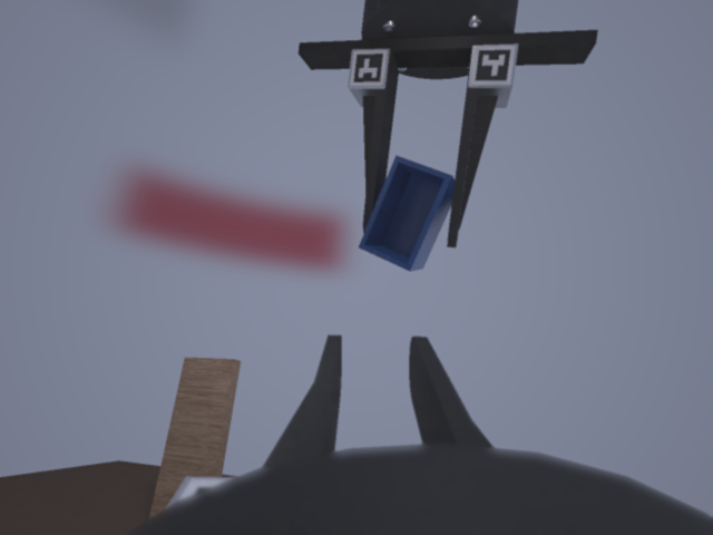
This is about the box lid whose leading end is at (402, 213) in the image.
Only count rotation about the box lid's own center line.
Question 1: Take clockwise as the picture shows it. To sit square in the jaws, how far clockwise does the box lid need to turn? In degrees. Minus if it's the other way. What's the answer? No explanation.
-17
